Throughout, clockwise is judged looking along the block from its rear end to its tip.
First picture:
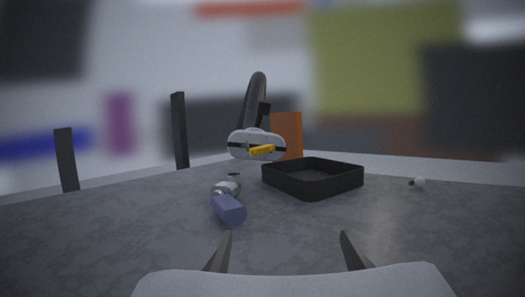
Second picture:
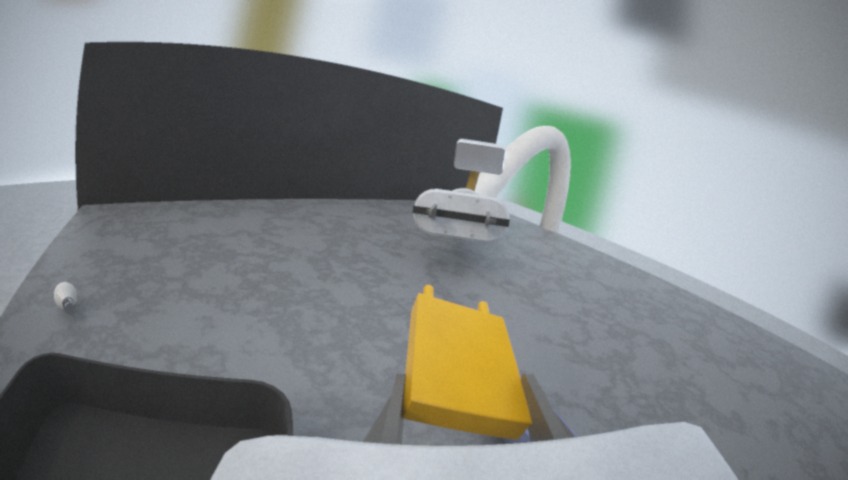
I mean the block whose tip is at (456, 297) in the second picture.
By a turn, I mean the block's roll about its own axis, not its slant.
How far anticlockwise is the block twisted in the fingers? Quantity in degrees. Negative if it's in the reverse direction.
-18
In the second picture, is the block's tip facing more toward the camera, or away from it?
Away
